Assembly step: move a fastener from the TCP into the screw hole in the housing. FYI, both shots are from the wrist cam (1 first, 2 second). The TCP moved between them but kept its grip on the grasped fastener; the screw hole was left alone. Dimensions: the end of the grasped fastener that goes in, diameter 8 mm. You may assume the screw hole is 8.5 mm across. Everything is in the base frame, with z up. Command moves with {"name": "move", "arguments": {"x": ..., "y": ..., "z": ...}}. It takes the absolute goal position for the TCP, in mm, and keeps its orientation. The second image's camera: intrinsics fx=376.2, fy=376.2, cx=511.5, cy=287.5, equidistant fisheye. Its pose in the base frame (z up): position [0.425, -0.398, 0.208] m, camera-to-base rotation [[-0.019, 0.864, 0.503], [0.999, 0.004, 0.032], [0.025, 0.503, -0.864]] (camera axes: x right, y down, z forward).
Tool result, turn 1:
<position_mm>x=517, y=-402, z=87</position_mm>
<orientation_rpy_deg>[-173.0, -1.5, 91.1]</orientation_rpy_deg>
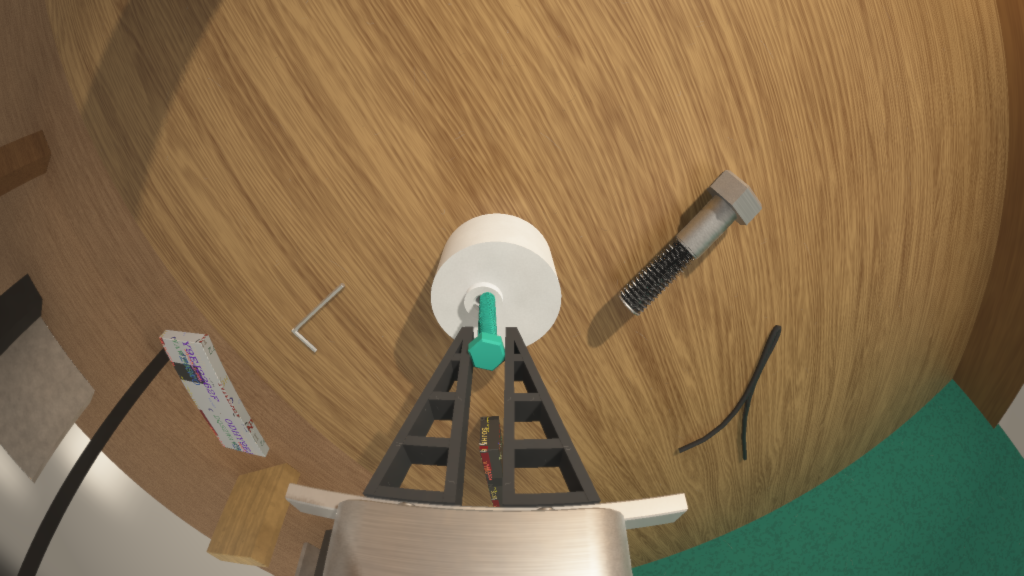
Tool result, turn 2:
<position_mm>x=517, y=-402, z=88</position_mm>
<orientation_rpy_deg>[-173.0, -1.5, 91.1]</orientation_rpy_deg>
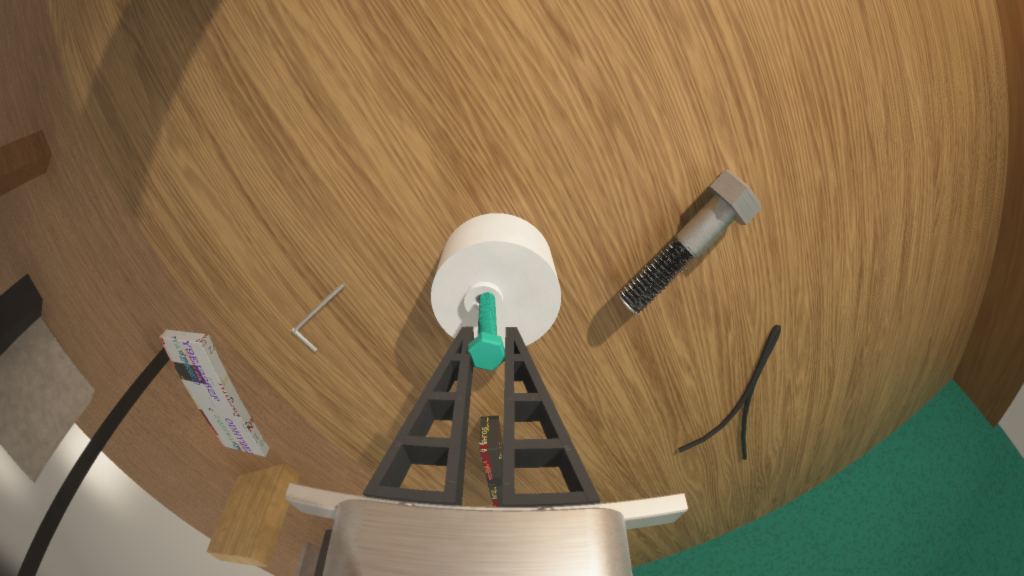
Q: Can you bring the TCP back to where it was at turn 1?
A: {"name": "move", "arguments": {"x": 517, "y": -402, "z": 87}}
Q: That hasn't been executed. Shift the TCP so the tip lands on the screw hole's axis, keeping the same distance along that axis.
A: {"name": "move", "arguments": {"x": 522, "y": -404, "z": 88}}
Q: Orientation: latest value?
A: [-173.0, -1.5, 91.1]
